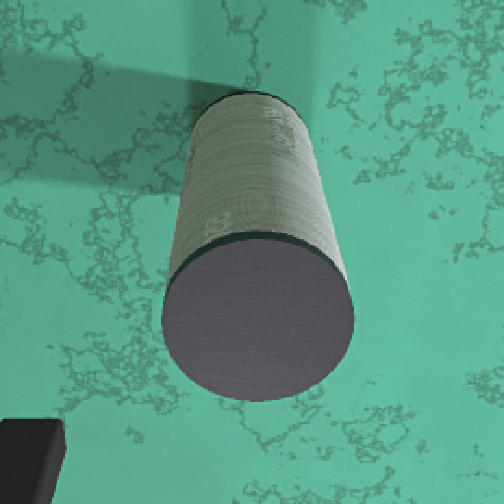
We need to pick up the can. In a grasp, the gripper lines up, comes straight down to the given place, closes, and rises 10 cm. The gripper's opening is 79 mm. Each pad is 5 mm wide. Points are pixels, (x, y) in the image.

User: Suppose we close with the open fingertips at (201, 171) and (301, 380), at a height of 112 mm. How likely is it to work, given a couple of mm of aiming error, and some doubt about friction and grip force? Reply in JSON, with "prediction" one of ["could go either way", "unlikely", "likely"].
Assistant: {"prediction": "likely"}
